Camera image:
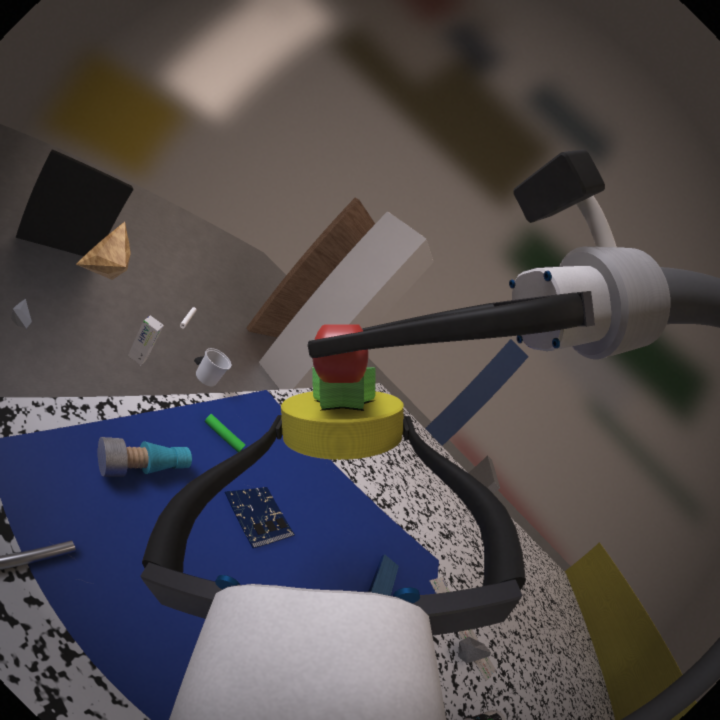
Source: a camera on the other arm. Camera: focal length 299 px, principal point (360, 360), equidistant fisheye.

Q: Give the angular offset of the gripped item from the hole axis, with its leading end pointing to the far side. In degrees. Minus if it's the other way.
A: 0

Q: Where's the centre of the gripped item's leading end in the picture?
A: (343, 401)

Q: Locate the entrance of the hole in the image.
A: (343, 403)

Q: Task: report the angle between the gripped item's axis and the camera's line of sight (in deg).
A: 75°

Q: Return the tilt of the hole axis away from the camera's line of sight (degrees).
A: 75°

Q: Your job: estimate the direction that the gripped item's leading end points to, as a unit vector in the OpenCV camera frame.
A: [0.00, 0.99, 0.12]

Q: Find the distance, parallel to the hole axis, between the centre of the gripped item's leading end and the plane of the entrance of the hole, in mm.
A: 2 mm

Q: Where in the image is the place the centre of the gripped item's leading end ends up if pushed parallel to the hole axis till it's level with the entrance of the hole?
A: (343, 405)
